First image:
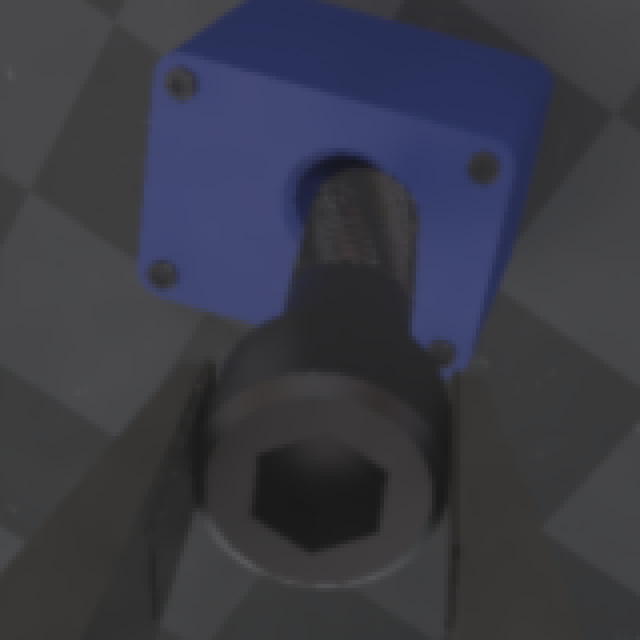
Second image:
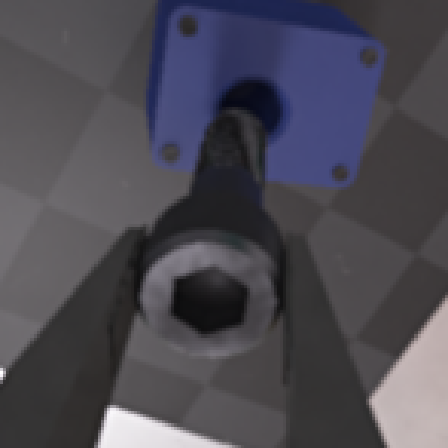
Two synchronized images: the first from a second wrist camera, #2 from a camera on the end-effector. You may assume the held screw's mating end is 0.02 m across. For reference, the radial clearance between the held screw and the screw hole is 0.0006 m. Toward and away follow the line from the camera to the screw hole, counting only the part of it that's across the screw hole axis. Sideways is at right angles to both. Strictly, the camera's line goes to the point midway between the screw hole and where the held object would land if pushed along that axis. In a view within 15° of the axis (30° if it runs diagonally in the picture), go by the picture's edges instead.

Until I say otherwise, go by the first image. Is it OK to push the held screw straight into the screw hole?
No. Swing the held screw's tail end 12° left, pivoting on its tip. Move the held screw 7 mm left and 4 mm down in the image. Then slide it straight in.
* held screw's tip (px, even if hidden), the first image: [364, 218]
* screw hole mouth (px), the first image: [345, 211]
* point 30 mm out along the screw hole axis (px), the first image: [296, 279]
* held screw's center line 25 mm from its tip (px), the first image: [355, 276]
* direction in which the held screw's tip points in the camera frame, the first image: [-0.04, -0.48, 0.88]
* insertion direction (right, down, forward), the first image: [0.17, -0.48, 0.86]
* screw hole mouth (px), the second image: [251, 113]
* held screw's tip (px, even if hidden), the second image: [235, 139]
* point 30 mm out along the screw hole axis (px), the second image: [268, 148]
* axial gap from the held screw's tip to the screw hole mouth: 11 mm
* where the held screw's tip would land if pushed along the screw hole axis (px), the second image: [230, 127]
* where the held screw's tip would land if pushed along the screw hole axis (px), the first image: [380, 194]
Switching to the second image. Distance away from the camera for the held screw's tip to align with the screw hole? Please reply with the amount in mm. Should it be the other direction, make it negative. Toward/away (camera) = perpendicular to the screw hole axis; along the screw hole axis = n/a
-1
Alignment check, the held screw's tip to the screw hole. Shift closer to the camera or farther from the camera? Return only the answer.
closer
